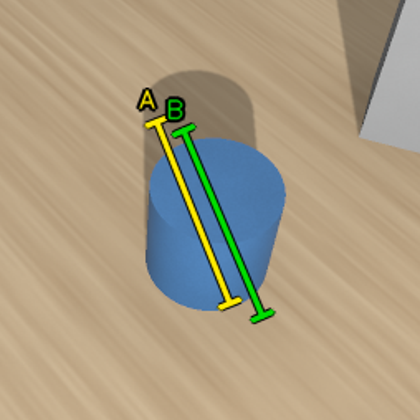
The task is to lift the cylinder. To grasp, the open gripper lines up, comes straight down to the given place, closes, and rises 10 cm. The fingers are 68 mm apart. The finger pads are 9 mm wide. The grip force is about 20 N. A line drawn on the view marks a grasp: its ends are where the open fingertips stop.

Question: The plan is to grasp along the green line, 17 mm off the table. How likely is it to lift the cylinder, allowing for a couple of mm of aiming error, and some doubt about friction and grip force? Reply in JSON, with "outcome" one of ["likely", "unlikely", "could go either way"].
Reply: {"outcome": "likely"}
